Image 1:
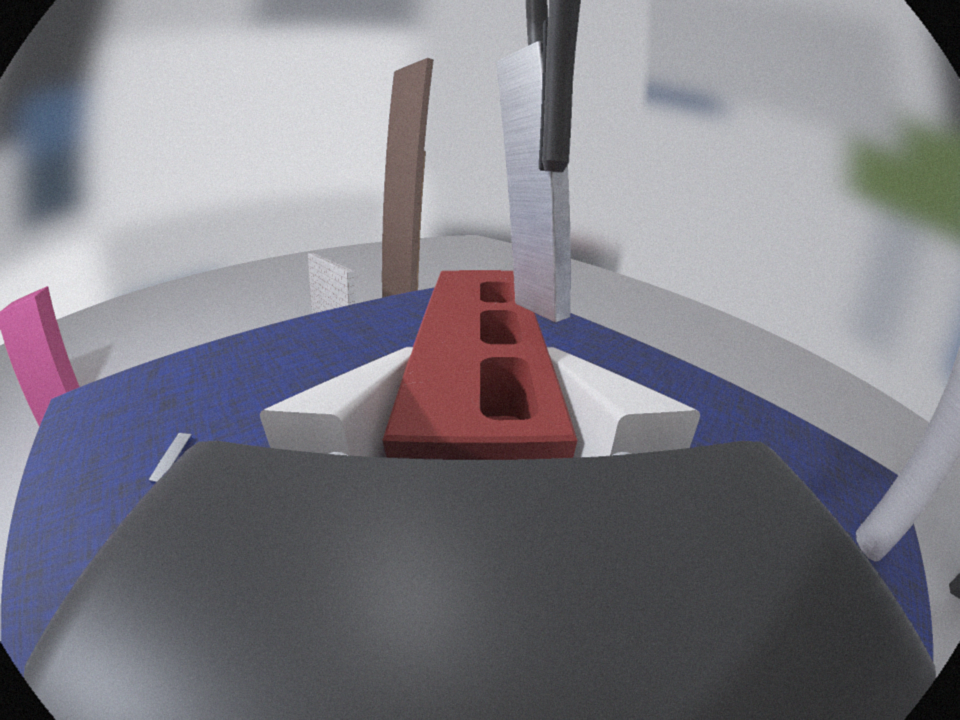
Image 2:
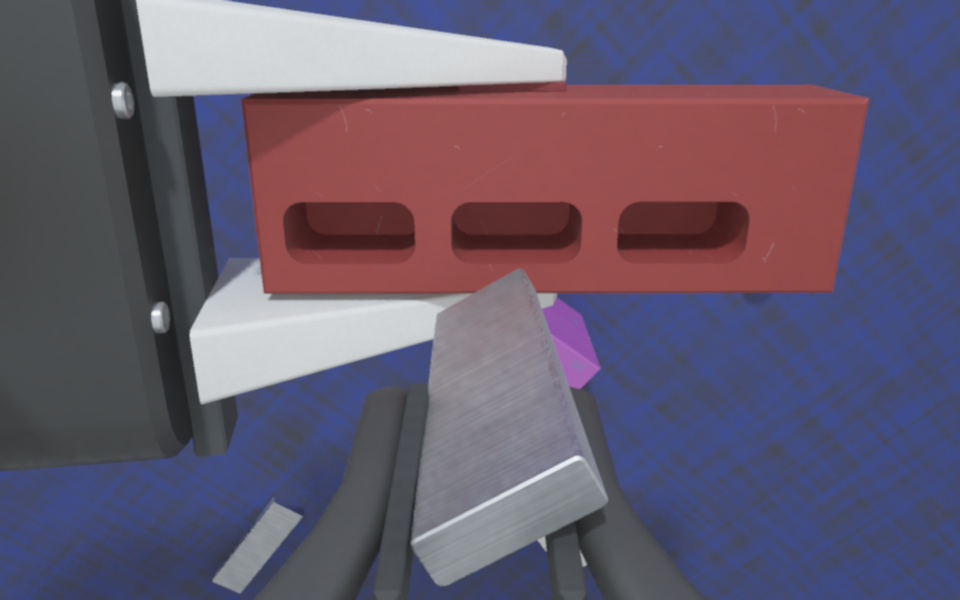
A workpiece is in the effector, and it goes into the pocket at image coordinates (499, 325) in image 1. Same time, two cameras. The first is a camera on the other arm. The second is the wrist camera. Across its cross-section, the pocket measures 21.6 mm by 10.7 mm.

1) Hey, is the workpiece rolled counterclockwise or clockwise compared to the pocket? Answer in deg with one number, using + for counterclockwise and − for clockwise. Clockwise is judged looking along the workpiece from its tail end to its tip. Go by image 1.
+30

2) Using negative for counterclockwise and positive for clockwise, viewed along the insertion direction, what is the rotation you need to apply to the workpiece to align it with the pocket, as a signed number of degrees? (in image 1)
+30°

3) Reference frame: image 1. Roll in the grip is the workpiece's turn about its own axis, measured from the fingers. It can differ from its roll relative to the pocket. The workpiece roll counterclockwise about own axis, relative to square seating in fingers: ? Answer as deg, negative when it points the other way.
+30

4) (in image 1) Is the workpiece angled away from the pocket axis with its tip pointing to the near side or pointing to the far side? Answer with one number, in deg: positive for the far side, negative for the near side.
0

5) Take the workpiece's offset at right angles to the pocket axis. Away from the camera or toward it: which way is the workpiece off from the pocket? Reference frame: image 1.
toward

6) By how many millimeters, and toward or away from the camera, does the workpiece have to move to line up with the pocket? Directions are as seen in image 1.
3.8 mm away from the camera.

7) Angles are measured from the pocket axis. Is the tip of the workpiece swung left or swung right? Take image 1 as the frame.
It's swung right.
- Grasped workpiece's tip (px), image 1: (541, 309)
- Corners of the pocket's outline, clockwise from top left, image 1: (479, 309), (515, 310), (524, 344), (479, 344)
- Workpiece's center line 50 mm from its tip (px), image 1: (529, 101)
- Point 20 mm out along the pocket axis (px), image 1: (501, 251)
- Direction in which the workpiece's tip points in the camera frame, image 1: [0.09, 0.87, 0.49]
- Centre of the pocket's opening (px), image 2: (516, 233)
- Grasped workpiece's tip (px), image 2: (485, 304)
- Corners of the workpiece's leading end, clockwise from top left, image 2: (434, 314), (521, 266), (537, 293), (450, 341)
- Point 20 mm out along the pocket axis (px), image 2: (523, 274)
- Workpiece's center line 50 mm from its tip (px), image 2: (501, 453)
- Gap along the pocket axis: 6.7 mm
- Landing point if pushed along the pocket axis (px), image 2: (485, 289)
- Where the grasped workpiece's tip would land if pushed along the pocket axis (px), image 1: (539, 334)

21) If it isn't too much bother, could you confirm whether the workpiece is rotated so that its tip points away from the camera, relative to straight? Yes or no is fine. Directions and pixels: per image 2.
Yes

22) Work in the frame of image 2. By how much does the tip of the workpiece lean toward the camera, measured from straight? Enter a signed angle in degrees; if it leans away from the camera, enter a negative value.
-5°
